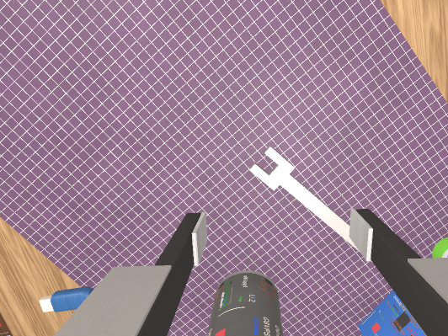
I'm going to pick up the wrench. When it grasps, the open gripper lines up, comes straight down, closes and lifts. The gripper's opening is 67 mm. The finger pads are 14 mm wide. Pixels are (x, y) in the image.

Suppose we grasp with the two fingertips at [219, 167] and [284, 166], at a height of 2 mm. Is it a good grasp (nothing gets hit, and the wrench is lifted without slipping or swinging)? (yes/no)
no
